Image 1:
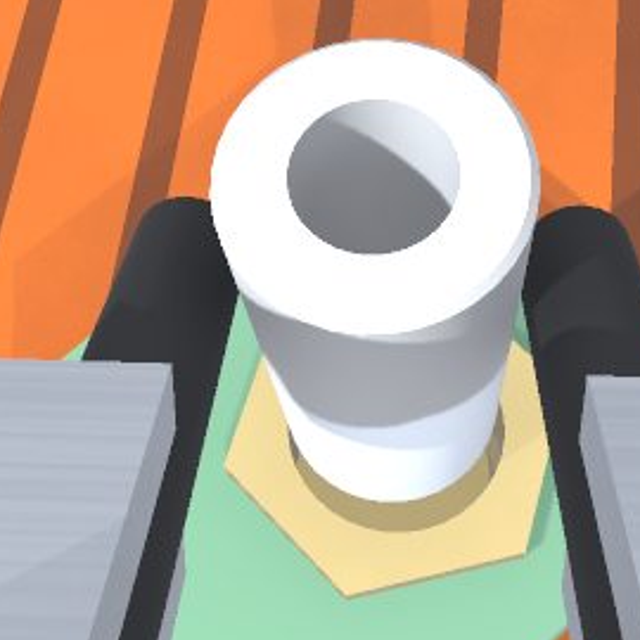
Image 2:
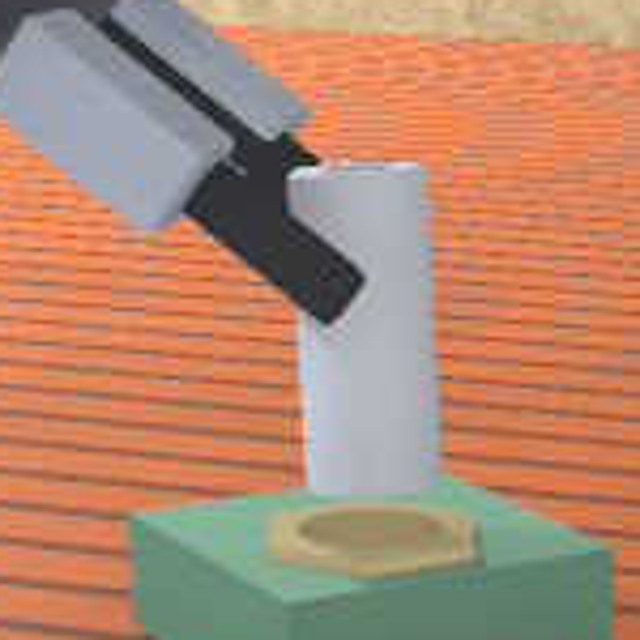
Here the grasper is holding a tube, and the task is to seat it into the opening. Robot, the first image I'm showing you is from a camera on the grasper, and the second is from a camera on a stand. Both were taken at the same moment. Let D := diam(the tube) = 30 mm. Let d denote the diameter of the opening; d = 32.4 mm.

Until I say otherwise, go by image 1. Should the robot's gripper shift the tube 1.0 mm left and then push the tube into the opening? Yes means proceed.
No. That move goes the wrong way. Swing the tube's tail end 2° right and 4° farther from the camera, pivoting on its lower end. Move the tube 1.0 mm right. Then push it straight in.
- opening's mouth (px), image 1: x=395, y=425
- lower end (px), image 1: x=391, y=397
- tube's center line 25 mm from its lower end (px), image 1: x=386, y=338
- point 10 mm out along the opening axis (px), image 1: x=397, y=402
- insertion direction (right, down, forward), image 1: [0.03, 0.43, 0.90]
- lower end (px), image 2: x=374, y=482
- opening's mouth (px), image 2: x=371, y=528
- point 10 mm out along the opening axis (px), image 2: x=371, y=485
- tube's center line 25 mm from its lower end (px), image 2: x=368, y=370
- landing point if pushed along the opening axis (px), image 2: x=374, y=527
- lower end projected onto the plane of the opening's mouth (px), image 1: x=389, y=422

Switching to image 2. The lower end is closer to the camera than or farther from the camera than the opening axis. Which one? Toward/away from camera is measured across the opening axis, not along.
farther

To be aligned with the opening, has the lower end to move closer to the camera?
yes

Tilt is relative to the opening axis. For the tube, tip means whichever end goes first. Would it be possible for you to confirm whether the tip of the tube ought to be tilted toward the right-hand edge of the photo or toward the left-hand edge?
It ought to be tilted toward the left-hand edge.
